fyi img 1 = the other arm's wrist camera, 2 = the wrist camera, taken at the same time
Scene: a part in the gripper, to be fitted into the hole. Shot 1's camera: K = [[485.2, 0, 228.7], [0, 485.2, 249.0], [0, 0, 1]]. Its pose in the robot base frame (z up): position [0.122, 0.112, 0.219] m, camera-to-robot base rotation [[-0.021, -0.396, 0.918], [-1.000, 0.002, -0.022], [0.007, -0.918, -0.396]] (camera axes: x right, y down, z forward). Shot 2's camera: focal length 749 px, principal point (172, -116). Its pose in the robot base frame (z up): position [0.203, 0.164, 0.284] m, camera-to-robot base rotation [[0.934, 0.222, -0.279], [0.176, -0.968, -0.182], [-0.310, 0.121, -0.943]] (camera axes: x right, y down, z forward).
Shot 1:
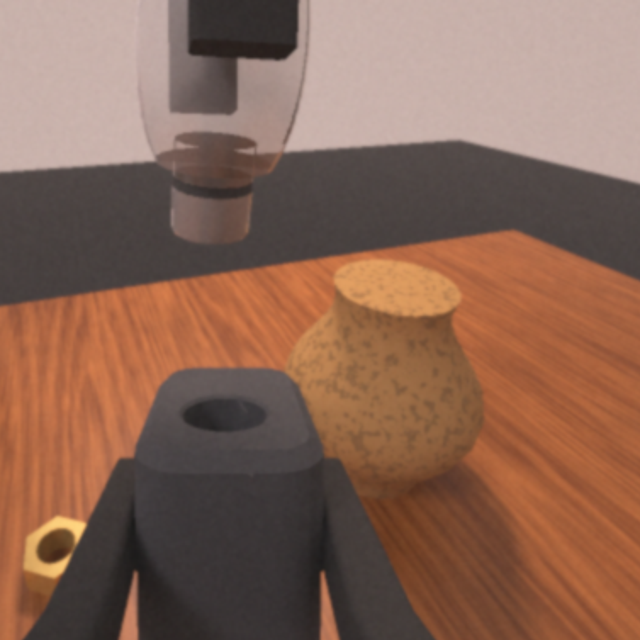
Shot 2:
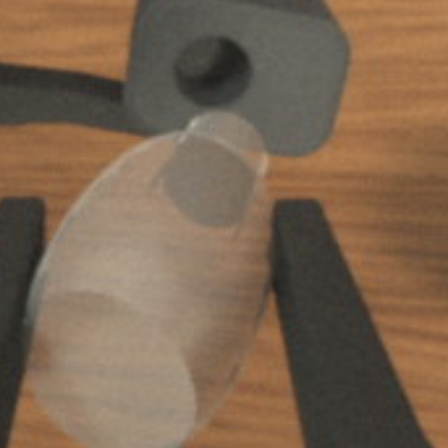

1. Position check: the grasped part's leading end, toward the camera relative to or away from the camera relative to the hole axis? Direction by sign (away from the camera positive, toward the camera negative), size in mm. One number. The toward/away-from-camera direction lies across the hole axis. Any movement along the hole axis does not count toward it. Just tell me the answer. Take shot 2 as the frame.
-2.3
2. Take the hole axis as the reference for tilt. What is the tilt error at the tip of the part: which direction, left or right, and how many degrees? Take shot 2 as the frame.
Right, 20°
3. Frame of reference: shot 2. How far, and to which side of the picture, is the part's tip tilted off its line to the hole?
20° to the right
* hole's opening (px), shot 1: (224, 411)
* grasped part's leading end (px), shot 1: (209, 229)
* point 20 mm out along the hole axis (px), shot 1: (224, 283)
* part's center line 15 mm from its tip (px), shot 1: (216, 128)
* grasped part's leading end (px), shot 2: (225, 150)
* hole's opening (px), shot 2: (212, 73)
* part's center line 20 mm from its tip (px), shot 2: (174, 245)
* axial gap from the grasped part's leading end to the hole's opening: 28.2 mm
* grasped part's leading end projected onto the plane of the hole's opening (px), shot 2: (212, 61)
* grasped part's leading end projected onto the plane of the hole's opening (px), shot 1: (210, 412)
